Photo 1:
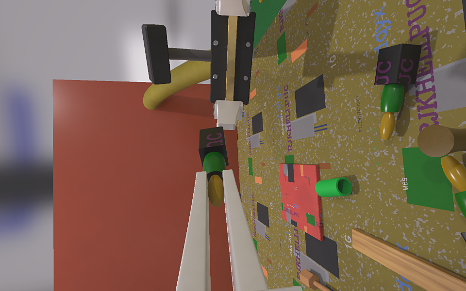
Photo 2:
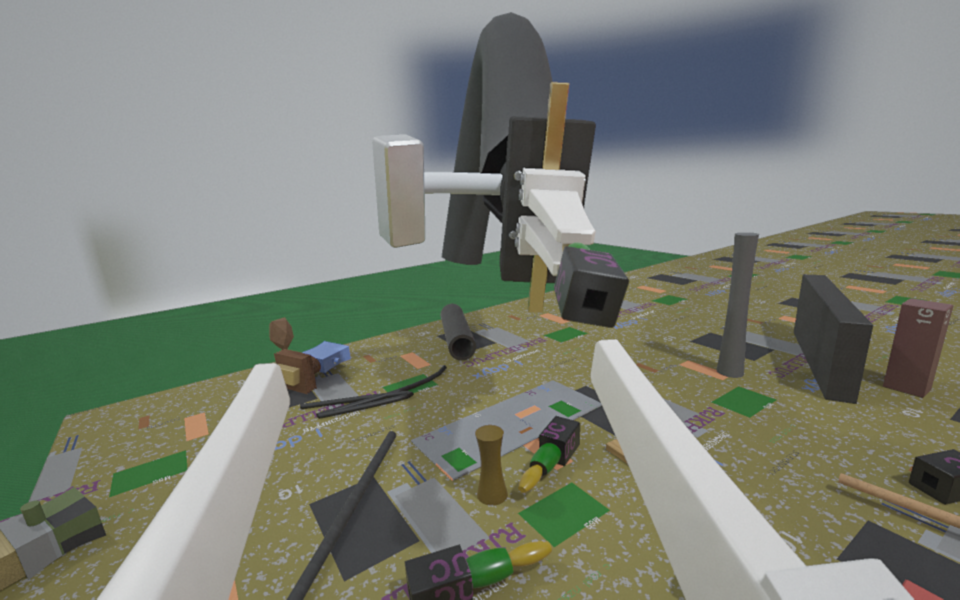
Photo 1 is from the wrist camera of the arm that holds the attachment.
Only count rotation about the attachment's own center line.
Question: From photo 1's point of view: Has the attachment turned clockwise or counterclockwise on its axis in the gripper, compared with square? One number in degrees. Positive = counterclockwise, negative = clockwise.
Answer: 6
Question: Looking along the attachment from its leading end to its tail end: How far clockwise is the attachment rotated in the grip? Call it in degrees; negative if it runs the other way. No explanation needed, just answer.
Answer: 6
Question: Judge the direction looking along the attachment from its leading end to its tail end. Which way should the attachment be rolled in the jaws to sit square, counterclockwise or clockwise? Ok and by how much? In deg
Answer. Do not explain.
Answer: counterclockwise, 6 degrees
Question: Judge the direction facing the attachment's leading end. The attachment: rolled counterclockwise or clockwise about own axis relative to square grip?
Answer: clockwise
